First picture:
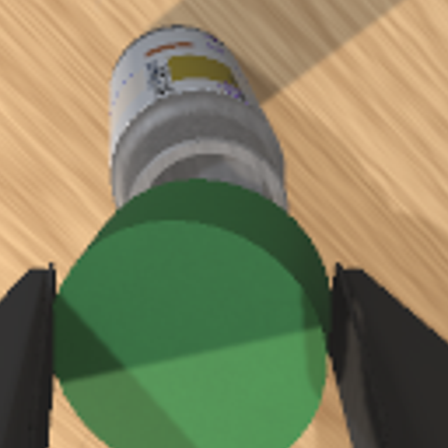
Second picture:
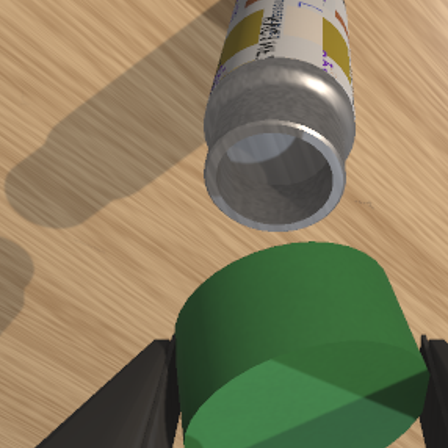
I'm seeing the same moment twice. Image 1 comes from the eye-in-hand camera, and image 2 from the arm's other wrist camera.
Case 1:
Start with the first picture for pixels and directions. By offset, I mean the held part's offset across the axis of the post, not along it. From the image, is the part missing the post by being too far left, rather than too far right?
Yes
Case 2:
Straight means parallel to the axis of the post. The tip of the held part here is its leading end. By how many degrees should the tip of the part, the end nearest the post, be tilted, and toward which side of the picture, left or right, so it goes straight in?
14° to the left
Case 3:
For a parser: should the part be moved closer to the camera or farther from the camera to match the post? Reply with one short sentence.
It should be moved farther from the camera.
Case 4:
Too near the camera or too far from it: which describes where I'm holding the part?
Too near the camera.
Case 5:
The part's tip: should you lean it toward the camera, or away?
toward
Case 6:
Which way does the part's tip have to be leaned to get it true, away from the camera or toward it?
Toward
